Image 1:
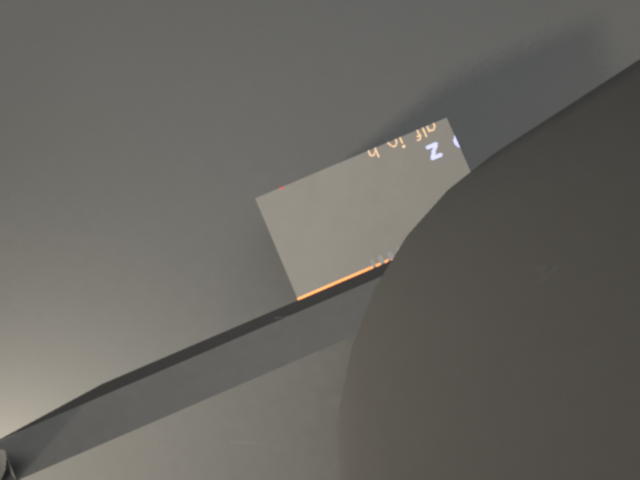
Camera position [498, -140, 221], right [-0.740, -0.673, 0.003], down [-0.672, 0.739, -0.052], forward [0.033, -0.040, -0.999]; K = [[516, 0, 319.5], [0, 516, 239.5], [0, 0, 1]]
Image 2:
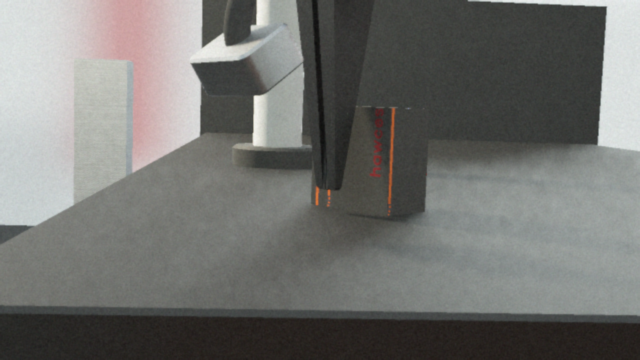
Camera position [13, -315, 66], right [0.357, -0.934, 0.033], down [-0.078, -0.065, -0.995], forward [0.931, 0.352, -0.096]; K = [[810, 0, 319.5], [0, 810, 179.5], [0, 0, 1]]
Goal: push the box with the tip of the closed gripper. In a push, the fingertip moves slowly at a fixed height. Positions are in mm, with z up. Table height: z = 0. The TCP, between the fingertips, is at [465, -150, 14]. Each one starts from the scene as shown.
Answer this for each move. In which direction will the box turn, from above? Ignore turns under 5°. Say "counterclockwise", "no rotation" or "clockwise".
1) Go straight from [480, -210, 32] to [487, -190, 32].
no rotation
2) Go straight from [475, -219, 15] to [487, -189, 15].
no rotation
